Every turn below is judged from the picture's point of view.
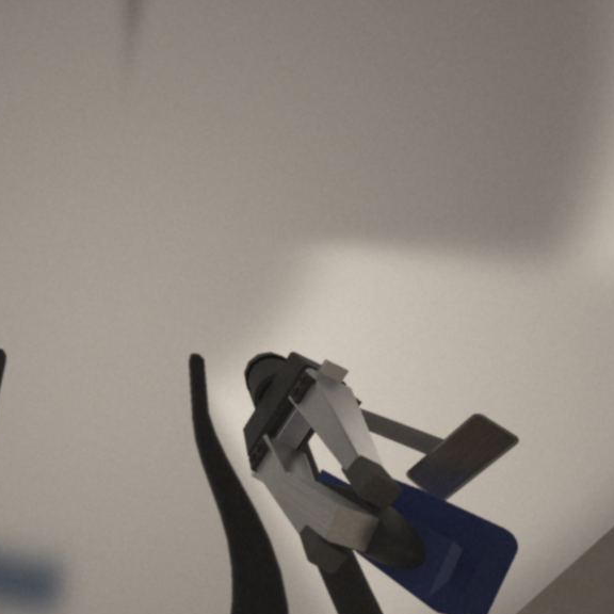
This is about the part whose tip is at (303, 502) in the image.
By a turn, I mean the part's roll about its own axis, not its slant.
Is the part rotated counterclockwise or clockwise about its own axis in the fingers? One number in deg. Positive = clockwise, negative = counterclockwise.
-15
